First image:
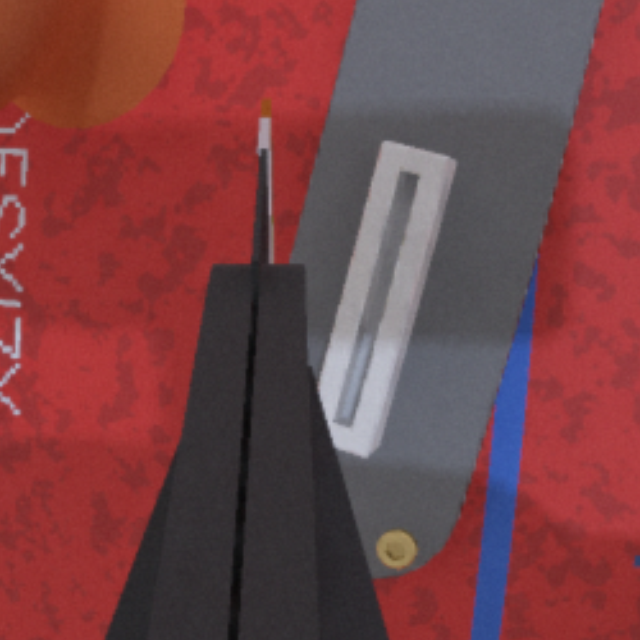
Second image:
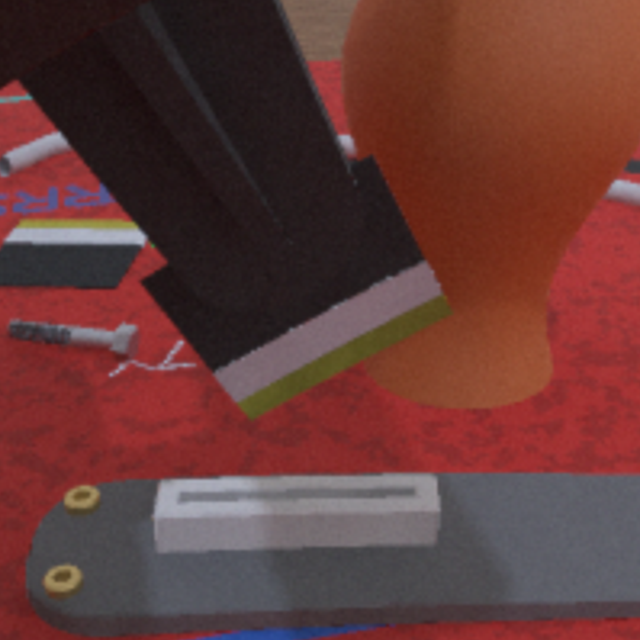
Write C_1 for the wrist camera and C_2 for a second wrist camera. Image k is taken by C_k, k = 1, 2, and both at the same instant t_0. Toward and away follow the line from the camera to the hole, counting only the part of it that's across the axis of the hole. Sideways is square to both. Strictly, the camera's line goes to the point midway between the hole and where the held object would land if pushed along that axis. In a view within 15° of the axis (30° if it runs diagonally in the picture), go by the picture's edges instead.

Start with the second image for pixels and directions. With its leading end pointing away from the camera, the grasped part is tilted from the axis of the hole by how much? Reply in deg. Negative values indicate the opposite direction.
25
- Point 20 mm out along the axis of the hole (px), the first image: (322, 319)
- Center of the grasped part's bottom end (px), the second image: (349, 364)
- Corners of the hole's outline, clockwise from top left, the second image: (179, 490), (415, 485), (416, 495), (177, 501)
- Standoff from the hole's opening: 0.011 m
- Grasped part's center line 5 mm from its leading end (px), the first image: (267, 253)
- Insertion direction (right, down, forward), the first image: [0.30, -0.09, 0.95]
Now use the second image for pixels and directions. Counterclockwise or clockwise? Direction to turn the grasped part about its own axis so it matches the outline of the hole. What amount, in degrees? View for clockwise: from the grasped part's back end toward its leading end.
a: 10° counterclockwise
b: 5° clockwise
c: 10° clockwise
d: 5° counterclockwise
c
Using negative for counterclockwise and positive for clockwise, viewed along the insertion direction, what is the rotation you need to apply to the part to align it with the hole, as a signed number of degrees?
+10°
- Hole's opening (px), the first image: (375, 301)
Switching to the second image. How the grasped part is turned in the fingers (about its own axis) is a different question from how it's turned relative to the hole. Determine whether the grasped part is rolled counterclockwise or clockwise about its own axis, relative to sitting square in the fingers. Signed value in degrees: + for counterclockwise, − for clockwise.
0
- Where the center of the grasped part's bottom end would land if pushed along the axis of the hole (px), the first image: (303, 225)
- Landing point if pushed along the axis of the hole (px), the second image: (344, 446)
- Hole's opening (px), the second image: (296, 492)
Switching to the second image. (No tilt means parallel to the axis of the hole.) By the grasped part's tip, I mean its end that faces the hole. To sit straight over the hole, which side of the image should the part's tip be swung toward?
Left
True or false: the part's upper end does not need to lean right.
false
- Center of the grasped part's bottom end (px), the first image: (269, 225)
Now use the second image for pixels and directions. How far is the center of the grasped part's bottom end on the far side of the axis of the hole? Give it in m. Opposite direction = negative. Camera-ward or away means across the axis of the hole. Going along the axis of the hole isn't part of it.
0.010
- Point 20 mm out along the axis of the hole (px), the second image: (301, 334)
